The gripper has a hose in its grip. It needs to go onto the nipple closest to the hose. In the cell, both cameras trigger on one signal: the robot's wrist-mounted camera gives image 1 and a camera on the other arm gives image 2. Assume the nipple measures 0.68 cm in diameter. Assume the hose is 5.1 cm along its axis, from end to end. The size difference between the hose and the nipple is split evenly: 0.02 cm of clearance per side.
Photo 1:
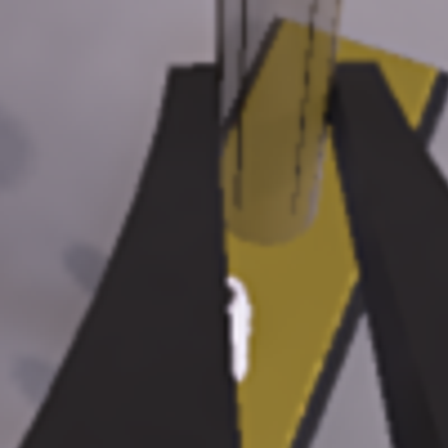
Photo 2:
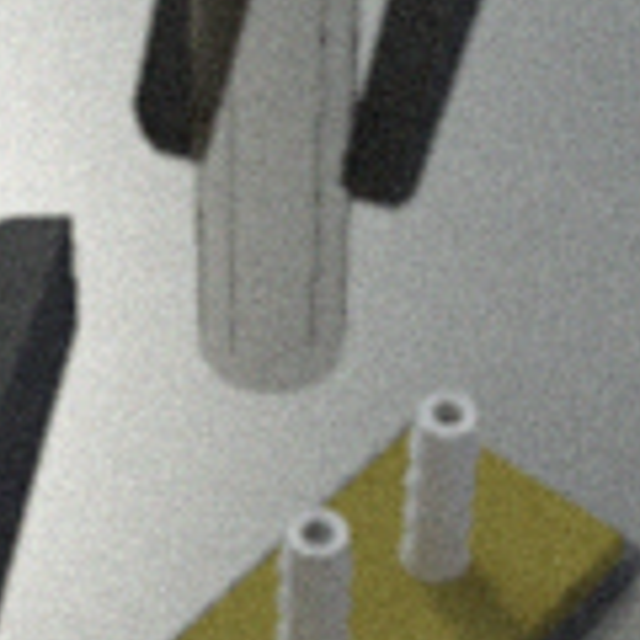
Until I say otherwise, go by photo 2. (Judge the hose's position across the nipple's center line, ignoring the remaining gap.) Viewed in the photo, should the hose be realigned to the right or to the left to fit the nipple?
Right
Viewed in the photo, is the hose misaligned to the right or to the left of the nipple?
Left
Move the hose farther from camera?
No
